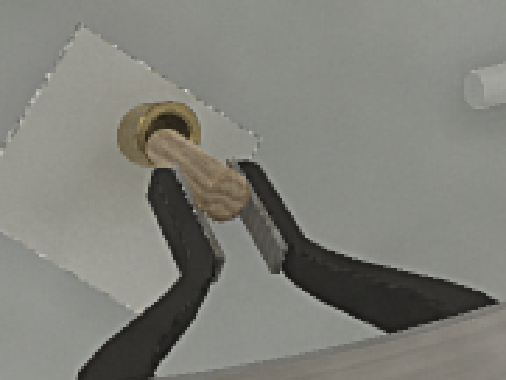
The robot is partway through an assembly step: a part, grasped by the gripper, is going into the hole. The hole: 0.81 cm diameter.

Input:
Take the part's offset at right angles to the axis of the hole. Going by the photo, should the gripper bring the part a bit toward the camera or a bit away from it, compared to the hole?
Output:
A bit away from the camera, 2.0 mm.
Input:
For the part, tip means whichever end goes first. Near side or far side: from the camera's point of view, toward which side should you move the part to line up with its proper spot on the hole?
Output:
Far side
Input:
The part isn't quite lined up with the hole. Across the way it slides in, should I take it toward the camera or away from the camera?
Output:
away
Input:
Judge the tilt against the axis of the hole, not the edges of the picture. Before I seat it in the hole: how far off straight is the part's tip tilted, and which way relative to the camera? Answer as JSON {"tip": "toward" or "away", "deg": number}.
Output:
{"tip": "away", "deg": 5}
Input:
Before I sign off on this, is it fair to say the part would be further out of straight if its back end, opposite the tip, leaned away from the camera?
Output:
No
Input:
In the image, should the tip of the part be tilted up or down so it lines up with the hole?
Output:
down
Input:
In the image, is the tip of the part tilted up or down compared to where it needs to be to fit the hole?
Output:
up
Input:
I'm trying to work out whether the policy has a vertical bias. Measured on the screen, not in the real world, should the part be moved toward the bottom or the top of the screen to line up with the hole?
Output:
Top
